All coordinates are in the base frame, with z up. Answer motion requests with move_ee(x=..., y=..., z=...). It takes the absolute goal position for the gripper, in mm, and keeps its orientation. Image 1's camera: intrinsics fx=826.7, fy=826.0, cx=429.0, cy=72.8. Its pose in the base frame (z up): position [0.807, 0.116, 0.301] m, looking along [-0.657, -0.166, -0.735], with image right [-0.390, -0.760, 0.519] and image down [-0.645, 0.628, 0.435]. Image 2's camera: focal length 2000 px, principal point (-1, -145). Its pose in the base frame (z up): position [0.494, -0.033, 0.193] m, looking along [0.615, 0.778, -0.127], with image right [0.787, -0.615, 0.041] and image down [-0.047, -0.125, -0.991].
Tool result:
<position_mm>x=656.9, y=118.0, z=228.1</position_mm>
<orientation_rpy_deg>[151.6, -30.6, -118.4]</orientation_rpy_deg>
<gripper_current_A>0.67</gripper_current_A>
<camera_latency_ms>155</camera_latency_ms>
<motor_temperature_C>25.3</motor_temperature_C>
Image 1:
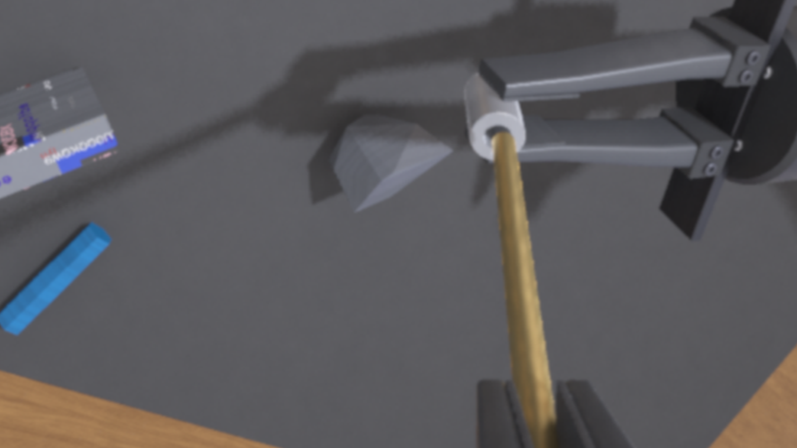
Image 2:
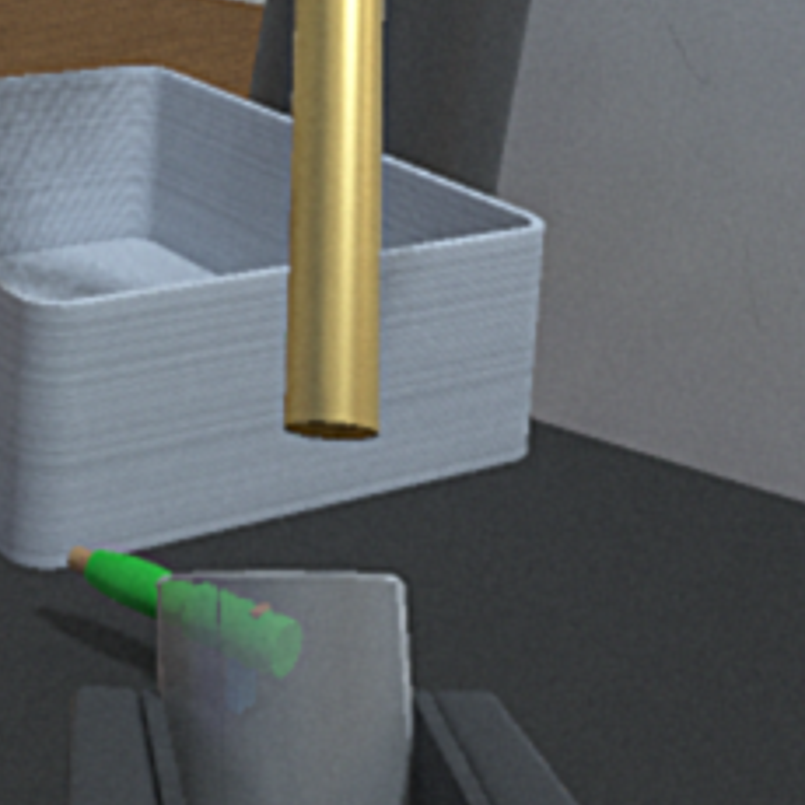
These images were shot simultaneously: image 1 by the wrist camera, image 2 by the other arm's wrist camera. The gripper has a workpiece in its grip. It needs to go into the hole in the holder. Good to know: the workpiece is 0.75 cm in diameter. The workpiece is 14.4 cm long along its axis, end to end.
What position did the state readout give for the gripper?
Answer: x=656.9, y=118.0, z=228.1

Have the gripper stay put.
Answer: move_ee(x=656.9, y=118.0, z=228.1)

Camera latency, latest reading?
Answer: 155 ms
